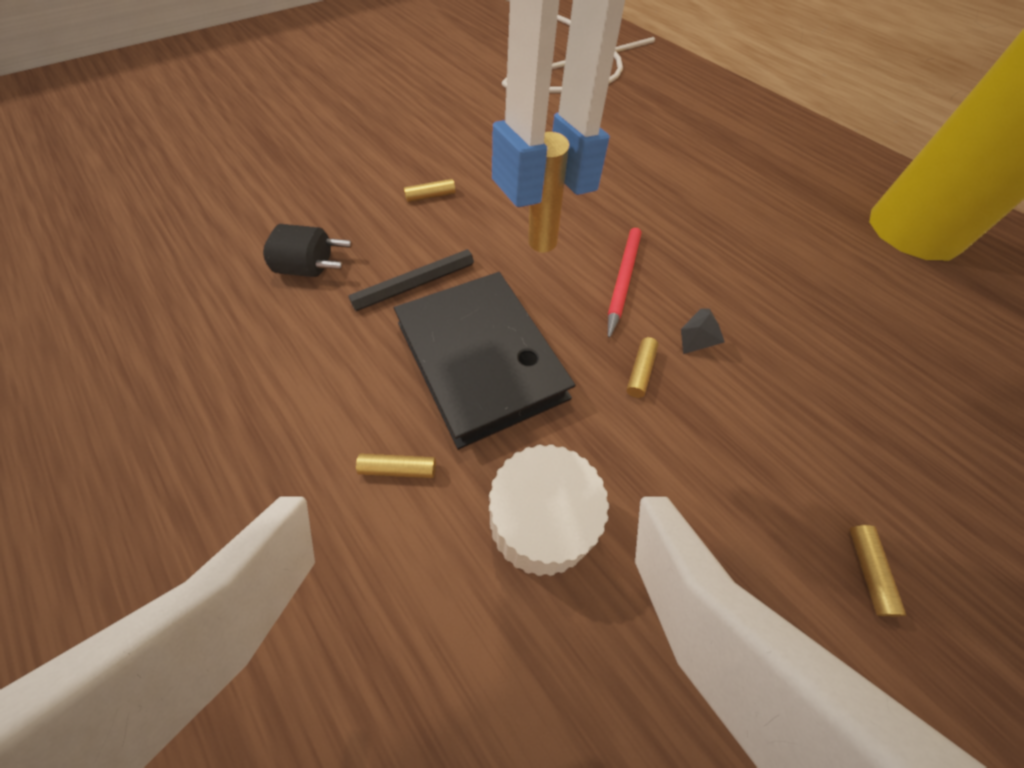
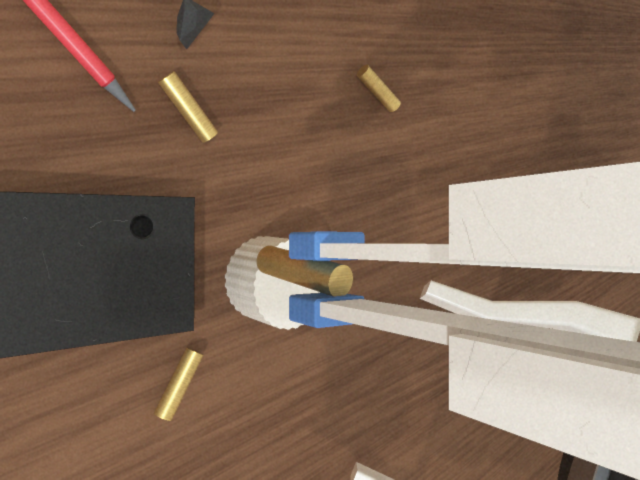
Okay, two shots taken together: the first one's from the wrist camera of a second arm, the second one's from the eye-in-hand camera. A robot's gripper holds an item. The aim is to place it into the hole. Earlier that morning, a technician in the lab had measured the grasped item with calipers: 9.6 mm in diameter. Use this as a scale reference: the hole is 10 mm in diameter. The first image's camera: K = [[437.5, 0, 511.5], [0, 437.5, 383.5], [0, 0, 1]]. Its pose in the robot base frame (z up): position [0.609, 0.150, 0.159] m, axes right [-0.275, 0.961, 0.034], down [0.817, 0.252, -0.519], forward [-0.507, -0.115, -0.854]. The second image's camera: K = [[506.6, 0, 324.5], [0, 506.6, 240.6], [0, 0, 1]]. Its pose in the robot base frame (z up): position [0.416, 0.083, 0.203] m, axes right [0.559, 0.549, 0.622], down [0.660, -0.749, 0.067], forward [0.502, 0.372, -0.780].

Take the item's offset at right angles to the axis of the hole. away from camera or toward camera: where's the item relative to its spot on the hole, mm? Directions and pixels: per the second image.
away from camera, 13 mm
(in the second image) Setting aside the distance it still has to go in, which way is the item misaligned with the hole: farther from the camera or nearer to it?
Farther
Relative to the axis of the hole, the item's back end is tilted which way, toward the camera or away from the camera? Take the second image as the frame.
away
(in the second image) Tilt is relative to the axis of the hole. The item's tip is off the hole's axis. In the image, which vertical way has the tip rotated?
Up
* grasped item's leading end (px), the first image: [542, 241]
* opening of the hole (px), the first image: [527, 357]
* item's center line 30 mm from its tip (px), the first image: [549, 160]
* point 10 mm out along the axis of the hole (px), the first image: [529, 345]
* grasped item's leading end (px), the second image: [268, 259]
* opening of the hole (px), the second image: [142, 226]
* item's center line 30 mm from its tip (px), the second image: [329, 278]
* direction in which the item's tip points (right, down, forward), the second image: [-0.67, -0.15, 0.72]
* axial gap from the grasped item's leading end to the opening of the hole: 87 mm
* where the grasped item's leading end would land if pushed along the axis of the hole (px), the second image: [168, 241]
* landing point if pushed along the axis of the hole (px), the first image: [526, 380]
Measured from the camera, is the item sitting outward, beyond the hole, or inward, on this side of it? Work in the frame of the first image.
Inward
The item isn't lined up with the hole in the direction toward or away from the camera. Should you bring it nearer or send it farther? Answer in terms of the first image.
Farther
